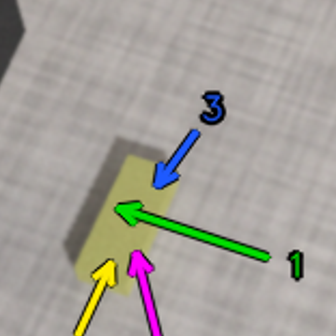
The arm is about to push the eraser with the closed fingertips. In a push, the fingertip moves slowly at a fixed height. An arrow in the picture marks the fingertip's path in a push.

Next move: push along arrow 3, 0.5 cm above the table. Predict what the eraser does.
It slides along with almost no turn.
